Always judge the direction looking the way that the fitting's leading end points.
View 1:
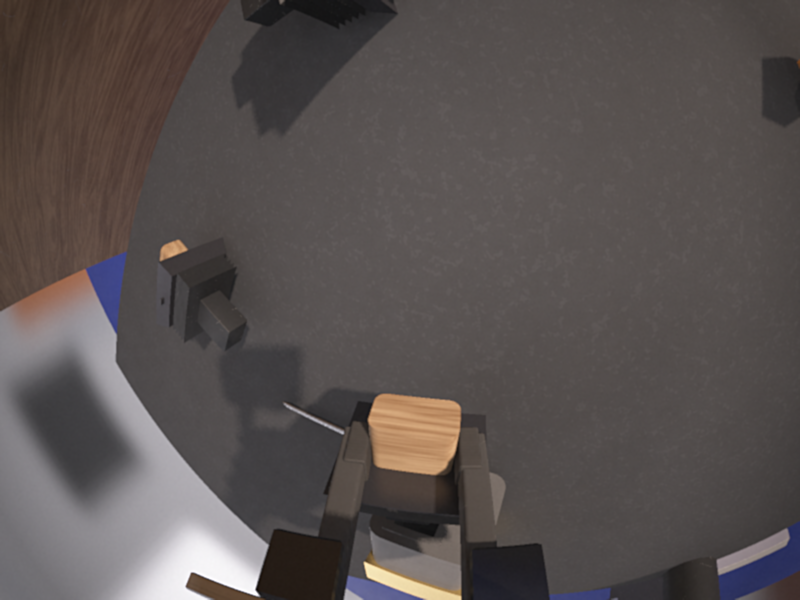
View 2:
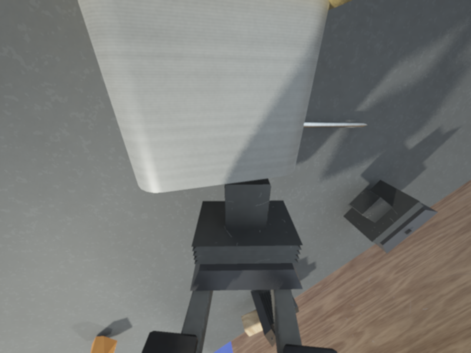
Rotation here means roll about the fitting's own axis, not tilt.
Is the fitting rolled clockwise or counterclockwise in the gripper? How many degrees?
clockwise, 5°
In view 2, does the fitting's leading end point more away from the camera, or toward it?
toward
